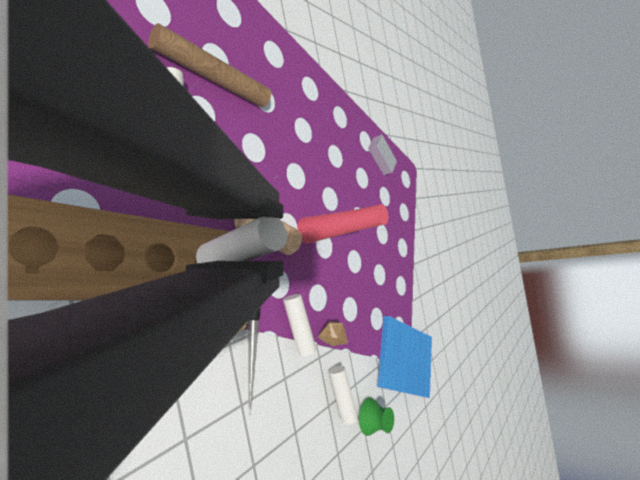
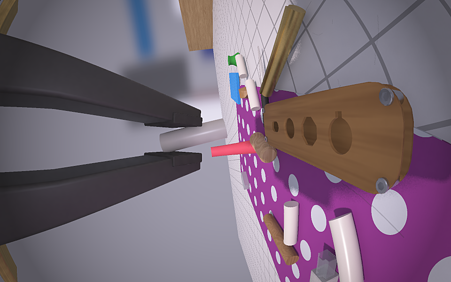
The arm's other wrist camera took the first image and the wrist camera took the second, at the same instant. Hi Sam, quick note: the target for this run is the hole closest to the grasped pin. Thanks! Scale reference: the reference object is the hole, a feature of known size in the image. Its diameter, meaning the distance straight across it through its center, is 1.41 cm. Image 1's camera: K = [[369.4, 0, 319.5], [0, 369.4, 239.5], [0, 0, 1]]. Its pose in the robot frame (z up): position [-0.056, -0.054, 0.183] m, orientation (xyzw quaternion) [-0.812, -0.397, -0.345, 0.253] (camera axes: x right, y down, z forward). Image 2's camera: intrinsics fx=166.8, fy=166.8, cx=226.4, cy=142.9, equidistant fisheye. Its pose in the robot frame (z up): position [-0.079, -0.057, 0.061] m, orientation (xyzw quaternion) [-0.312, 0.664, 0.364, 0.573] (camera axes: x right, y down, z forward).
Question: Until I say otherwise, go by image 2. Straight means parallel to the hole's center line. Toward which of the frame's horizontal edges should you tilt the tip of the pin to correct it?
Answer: Toward the bottom edge
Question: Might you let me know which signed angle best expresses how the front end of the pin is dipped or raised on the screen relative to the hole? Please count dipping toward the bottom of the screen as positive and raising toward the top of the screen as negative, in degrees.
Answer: -7°
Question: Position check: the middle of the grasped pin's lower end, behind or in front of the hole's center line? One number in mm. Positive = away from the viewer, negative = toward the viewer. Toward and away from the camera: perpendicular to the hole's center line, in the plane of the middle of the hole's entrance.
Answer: -1.8
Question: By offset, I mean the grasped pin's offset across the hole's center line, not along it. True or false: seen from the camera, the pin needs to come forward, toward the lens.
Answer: False
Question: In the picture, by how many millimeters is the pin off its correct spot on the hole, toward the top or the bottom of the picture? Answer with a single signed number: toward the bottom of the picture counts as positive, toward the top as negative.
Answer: -4.9 mm
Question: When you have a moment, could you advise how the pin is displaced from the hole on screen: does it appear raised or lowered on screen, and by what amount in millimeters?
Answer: Raised, 4.9 mm
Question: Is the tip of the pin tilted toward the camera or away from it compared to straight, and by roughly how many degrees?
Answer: Away from the camera, 2°
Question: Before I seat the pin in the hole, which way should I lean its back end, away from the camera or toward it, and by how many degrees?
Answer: Away from the camera, by 2 degrees.
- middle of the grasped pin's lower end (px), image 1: (210, 258)
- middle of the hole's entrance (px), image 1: (161, 257)
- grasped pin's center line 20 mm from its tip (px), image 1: (239, 246)
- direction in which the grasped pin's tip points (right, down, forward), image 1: [-0.72, 0.25, 0.65]
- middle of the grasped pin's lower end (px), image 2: (224, 128)
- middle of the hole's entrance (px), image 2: (288, 128)
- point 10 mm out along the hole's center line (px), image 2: (275, 130)
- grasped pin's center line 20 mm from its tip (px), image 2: (193, 135)
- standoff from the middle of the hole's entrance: 43.3 mm
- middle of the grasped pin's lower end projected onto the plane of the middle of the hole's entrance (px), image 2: (288, 121)
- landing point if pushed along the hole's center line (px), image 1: (158, 267)
